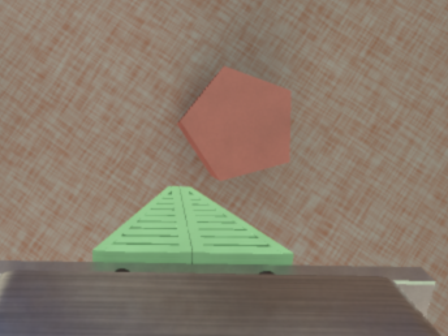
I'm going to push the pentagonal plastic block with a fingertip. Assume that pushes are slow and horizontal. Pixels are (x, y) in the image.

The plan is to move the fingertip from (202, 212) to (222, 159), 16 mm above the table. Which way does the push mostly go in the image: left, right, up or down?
up

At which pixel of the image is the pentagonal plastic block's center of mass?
(234, 125)

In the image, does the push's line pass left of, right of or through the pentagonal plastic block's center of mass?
Through it

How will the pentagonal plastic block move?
It slides along with almost no turn.
